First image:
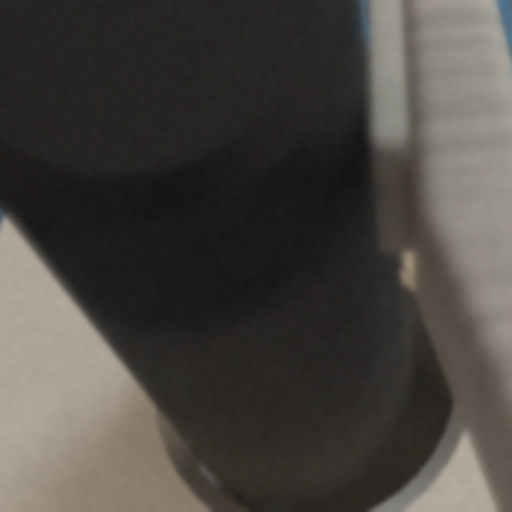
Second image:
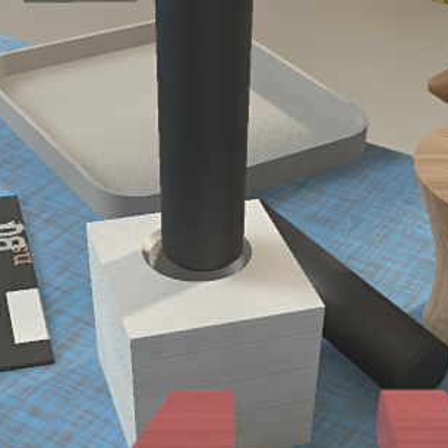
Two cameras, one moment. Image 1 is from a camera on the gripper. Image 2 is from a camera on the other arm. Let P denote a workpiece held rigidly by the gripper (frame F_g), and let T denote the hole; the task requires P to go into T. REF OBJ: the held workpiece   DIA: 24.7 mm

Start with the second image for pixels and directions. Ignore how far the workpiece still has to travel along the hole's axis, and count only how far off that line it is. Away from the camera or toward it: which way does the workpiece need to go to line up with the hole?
away
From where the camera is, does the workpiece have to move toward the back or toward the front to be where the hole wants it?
back
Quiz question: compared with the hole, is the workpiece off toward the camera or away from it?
Toward it
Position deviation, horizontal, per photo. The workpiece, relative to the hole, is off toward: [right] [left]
Right
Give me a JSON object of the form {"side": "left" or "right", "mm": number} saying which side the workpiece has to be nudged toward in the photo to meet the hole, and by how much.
{"side": "left", "mm": 1.7}
